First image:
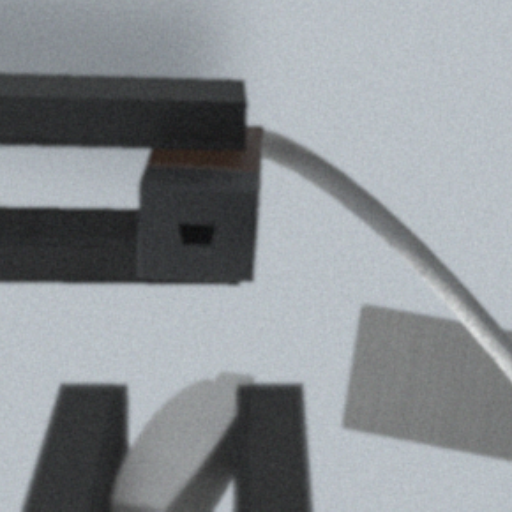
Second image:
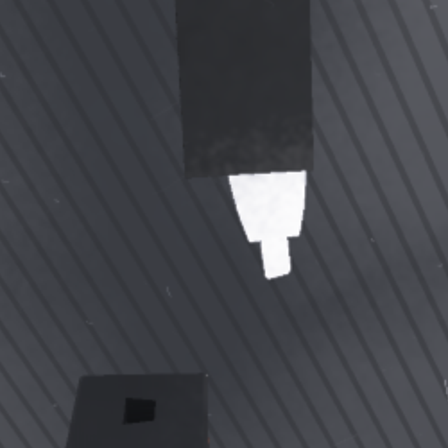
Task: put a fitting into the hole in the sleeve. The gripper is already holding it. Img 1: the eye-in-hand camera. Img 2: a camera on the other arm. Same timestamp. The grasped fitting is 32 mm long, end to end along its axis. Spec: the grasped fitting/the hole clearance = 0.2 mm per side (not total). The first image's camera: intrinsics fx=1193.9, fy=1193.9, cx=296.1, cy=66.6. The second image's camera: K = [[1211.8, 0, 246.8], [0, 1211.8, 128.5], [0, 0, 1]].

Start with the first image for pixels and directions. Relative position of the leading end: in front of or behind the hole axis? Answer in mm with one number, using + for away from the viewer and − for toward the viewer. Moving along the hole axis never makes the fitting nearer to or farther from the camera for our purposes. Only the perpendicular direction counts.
12.1
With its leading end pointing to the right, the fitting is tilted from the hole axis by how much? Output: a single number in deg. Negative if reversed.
14
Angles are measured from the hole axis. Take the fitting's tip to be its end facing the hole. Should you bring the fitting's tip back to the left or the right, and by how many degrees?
The left, 14°
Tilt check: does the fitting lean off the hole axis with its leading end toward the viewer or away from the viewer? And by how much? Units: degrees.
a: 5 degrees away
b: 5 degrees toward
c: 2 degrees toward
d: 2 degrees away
a
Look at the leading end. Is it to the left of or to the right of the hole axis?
Right
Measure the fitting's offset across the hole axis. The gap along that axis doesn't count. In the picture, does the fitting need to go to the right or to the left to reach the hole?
It needs to go to the left.
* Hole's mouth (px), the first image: [196, 234]
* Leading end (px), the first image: [239, 381]
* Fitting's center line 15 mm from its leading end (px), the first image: [197, 441]
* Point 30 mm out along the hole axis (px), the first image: [170, 366]
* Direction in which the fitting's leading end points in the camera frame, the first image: [0.24, -0.15, 0.96]
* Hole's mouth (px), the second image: [139, 410]
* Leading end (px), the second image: [276, 266]
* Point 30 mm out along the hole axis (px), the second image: [129, 90]
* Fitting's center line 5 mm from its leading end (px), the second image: [271, 222]
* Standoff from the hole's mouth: 11.2 mm
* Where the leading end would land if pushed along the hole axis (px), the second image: [276, 374]
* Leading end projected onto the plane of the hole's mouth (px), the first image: [244, 332]
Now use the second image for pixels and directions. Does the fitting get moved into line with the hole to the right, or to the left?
left
